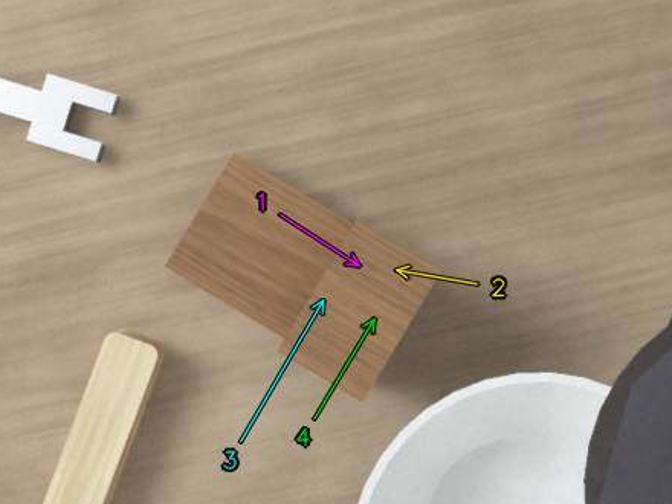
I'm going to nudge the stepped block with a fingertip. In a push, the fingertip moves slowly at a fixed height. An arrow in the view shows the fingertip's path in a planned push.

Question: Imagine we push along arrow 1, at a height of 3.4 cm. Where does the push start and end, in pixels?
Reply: From (279, 214) to (359, 265)

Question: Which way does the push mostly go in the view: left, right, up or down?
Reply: right

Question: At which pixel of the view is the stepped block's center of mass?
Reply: (327, 287)

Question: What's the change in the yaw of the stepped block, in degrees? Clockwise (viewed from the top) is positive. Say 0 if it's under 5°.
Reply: 10
